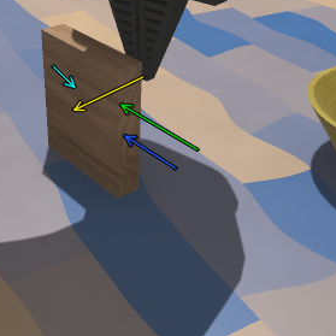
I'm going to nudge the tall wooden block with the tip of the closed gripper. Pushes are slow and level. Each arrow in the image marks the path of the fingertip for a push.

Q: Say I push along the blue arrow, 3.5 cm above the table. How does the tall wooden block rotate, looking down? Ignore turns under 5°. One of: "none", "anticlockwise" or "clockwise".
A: none
